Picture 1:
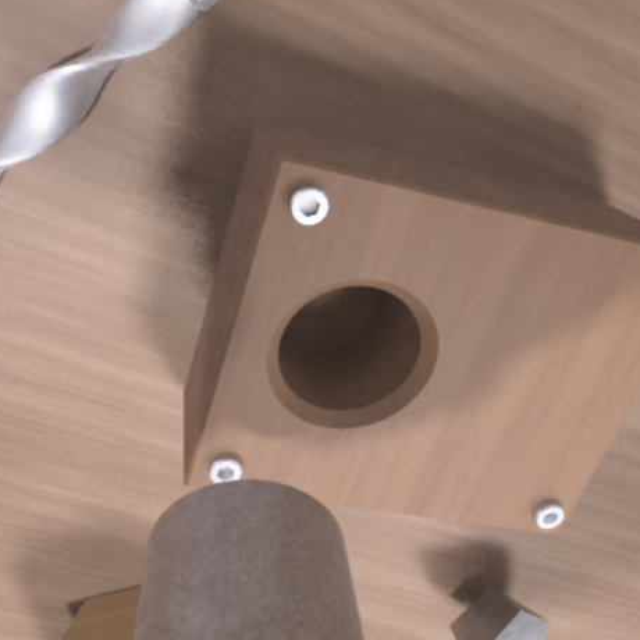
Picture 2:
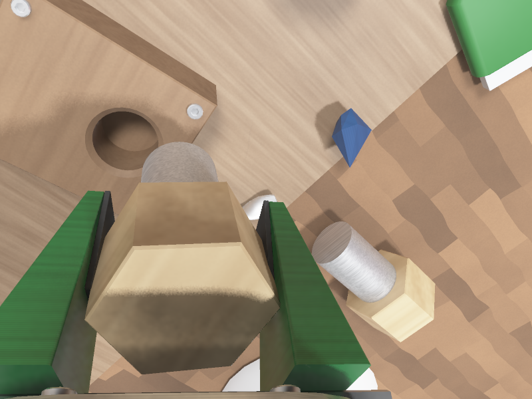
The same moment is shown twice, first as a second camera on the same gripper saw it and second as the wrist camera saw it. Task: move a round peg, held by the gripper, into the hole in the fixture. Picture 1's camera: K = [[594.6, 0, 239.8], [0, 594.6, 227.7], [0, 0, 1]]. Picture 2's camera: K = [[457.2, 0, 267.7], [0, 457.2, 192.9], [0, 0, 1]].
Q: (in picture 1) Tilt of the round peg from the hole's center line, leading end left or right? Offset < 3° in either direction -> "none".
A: Right

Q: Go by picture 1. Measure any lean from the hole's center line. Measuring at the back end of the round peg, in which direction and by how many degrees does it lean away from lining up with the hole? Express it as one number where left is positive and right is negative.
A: +4°

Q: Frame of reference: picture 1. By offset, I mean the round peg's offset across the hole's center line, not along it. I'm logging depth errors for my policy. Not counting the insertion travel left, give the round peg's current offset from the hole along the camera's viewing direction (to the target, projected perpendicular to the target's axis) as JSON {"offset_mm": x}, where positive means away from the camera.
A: {"offset_mm": 2.1}

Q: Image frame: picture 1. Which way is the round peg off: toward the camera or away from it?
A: Away from the camera, 2.1 mm.
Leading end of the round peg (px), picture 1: [246, 554]
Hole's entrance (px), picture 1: [353, 358]
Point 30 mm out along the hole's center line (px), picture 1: [429, 520]
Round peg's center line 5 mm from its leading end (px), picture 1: [247, 597]
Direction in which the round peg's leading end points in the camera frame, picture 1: [-0.01, -0.38, 0.93]
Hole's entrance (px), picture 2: [124, 144]
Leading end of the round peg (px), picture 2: [179, 175]
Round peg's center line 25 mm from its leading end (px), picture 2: [182, 220]
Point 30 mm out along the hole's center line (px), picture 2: [109, 184]
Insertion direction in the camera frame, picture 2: [-0.12, -0.49, 0.86]
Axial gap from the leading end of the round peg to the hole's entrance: 2.65 cm
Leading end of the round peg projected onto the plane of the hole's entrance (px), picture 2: [183, 141]
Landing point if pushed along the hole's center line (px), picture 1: [229, 403]

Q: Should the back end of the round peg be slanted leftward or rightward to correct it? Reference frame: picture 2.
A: It should be slanted leftward.

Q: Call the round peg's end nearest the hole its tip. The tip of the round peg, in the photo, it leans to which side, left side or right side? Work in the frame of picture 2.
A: left
